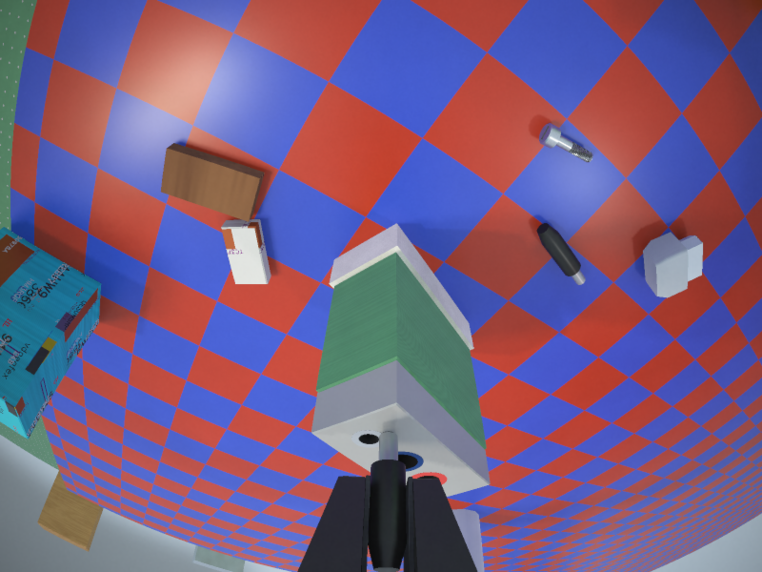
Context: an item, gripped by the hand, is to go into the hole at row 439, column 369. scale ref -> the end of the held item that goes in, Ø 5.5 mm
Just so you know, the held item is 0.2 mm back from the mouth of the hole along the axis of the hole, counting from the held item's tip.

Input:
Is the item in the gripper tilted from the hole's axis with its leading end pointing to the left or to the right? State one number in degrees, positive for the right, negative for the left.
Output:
0
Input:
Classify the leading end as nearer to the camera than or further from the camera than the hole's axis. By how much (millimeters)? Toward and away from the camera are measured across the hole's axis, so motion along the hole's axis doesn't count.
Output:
3 mm nearer
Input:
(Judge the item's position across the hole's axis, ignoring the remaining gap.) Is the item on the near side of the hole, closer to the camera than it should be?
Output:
Yes
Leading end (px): (388, 434)
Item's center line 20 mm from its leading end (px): (387, 496)
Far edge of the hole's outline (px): (369, 444)
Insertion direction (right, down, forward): [0.02, -0.61, 0.79]
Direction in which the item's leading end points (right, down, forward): [0.02, -0.61, 0.79]
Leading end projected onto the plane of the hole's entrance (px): (388, 434)
